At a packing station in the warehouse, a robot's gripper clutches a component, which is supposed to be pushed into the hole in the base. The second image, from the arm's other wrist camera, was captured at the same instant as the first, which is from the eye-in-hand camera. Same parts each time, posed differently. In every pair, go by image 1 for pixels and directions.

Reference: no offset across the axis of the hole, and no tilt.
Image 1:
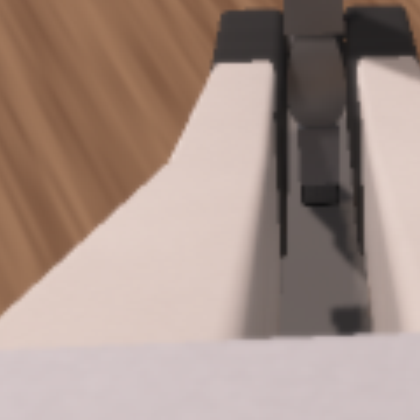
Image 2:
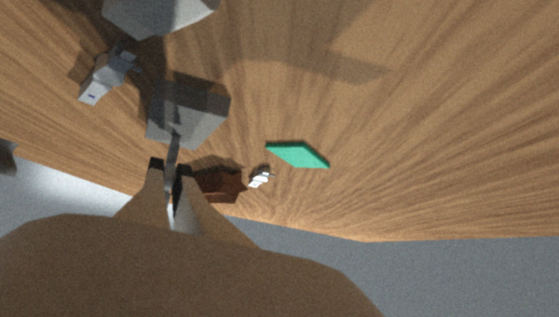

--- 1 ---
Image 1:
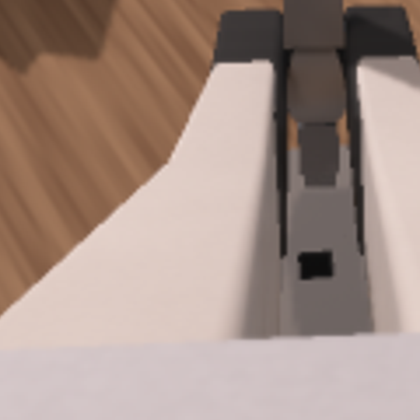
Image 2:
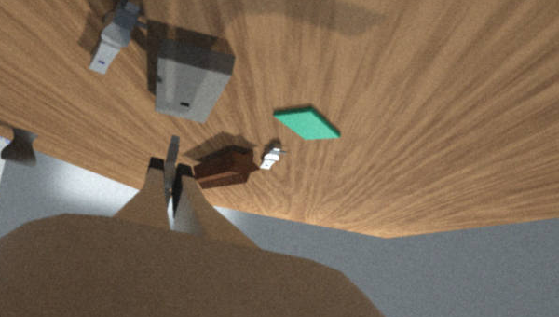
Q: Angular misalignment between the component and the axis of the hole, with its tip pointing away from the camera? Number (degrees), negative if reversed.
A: 7.9
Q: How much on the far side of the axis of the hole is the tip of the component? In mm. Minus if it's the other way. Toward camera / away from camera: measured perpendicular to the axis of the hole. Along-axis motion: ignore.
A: 0
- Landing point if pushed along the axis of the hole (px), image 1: (323, 262)

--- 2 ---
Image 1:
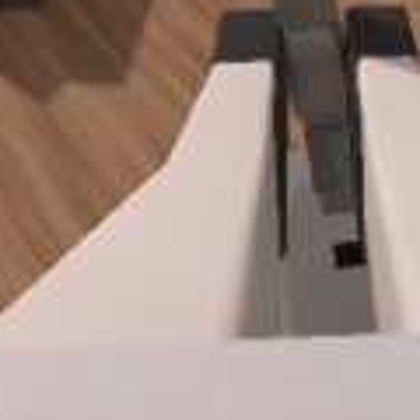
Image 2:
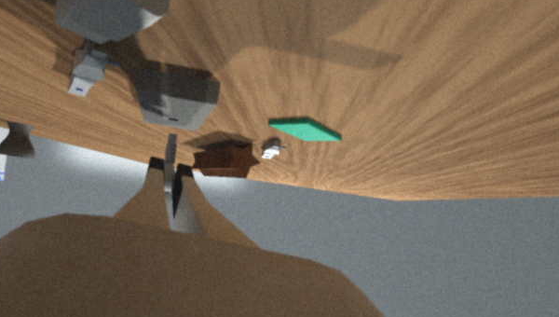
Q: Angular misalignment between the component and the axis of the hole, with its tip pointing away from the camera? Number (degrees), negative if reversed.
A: -0.3
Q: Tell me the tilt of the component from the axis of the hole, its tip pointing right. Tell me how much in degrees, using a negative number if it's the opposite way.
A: 1.5
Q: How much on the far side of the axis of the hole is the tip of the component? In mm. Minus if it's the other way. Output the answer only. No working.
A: 3
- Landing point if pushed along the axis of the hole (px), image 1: (342, 242)

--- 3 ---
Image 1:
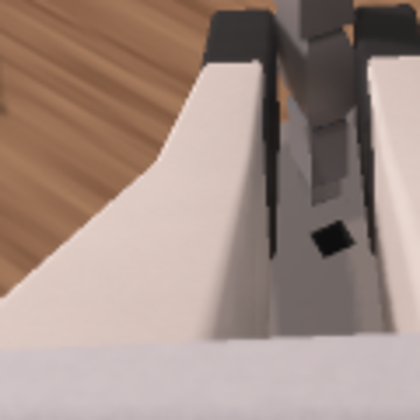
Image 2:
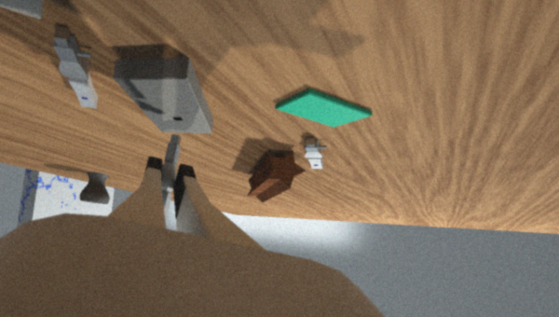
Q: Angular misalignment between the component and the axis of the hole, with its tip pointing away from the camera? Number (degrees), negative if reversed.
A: -1.4
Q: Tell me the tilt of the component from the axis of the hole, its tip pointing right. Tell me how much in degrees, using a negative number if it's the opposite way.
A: -5.9
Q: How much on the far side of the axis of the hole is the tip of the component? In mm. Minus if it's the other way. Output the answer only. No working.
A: 1
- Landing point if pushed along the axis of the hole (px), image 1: (328, 231)

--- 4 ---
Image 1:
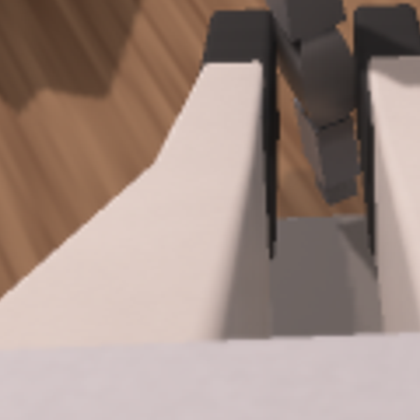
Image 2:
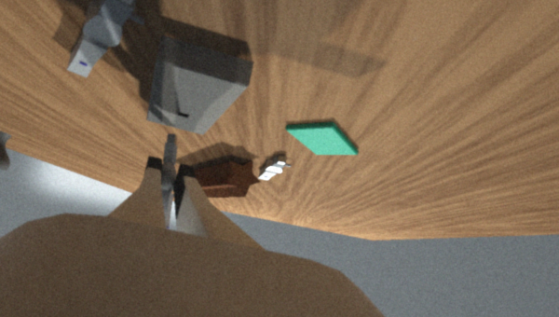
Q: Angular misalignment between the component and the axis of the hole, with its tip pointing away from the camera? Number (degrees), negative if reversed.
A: 0.1
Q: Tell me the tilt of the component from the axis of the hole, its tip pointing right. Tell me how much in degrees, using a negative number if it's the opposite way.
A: 5.7
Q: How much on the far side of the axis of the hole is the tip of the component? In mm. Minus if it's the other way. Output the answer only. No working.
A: 26
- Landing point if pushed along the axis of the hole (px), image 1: (337, 209)
